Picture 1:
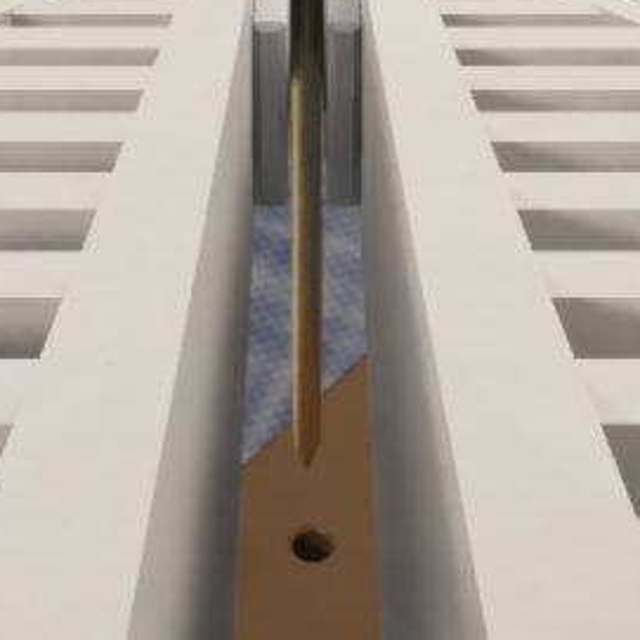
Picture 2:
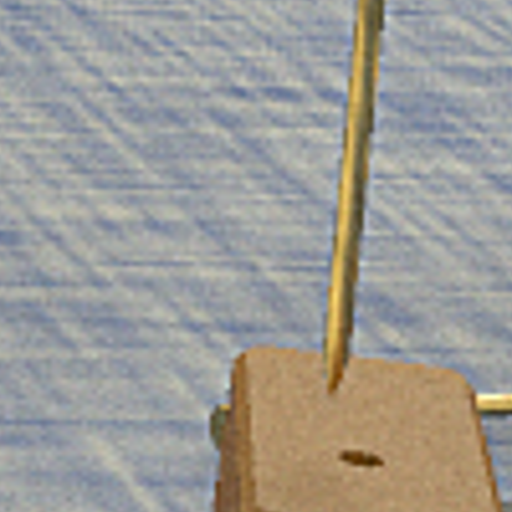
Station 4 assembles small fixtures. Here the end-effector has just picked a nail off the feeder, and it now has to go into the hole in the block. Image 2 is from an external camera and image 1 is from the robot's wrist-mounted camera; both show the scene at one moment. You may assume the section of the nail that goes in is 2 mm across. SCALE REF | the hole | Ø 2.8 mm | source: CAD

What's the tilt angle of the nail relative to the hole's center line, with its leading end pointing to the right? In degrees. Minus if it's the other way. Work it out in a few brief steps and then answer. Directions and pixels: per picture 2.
Leading end at (332, 396)
20 mm back along its center line: (357, 135)
If it were straight, that would be at (370, 135)
The difference has a component of 12.8 px to the left
At about 13.89 px/mm, that's 12.8 / 13.89 = 0.9 mm
Its back end leans asin(0.9 / 20) = 3° that way, so its leading end points to the right
Answer: 3
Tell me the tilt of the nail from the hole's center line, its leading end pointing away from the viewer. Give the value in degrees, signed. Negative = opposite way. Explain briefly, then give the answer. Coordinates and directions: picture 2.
Leading end at (332, 396)
20 mm back along its center line: (357, 135)
If it were straight, that would be at (370, 135)
The difference has a component of 1.5 px toward the viewer
At about 3.39 px/mm, that's 1.5 / 3.39 = 0.4 mm
Its back end leans asin(0.4 / 20) = 1° that way, so its leading end points away from the viewer
Answer: 1
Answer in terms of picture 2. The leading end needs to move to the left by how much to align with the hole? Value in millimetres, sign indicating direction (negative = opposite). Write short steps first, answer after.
Leading end at (332, 396), hole at (361, 459)
Gap along the axis ≈ 3.7 mm
Pushed straight in, it lands at (325, 443)
Its miss has a component of 38.4 px to the left
Scale that way ≈ 13.58 px/mm
Offset = 38.4 / 13.58 = 2.8 mm
Answer: -2.8
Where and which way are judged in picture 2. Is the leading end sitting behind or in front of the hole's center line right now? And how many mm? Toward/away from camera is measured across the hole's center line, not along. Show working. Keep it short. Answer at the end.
Picture 2: leading end at (332, 396), hole at (361, 459)
Picture 1: leading end at (307, 468), hole at (311, 543)
Let g be the gap along the axis, d the offset away from picture 2's camera, and s the offset to the right in picture 2
s ≈ -2.8 mm
In picture 2 it looks 4.3 mm out along the axis: 0.95 g + 0.32 d = 4.3
In picture 1 it looks -0.7 mm across the axis (right is positive): 0.63 d + 0.77 s = -0.7
Solving: g = 3.7 mm, d = 2.3 mm
Answer: behind, 2.3 mm
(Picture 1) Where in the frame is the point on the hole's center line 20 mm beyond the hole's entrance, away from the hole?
(327, 334)
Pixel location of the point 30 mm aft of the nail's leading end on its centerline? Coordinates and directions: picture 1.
(306, 129)
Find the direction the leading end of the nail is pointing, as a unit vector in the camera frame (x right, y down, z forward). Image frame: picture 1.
[0.00, 0.84, 0.54]
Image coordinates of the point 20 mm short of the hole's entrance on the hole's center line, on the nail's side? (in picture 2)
(401, 198)
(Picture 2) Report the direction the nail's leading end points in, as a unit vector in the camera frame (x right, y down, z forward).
[-0.07, 0.94, 0.34]
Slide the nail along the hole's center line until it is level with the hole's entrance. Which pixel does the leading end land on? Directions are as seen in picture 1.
(304, 504)
